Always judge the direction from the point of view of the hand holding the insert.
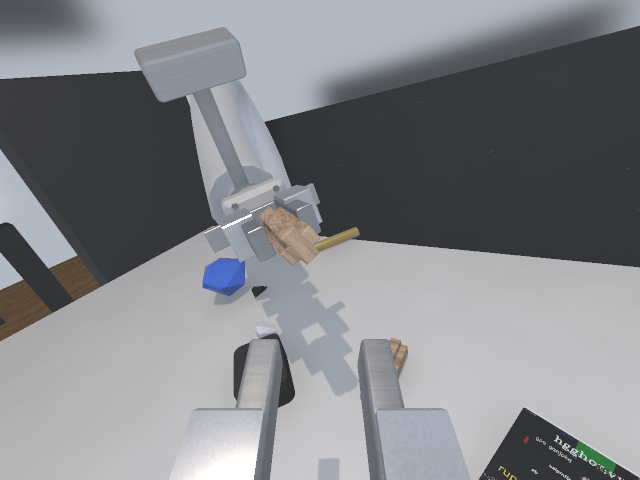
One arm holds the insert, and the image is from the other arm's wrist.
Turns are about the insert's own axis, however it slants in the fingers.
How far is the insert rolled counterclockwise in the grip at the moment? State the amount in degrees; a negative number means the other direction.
-21
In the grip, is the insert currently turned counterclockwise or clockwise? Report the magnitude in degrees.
21° clockwise
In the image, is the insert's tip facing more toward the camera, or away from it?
toward
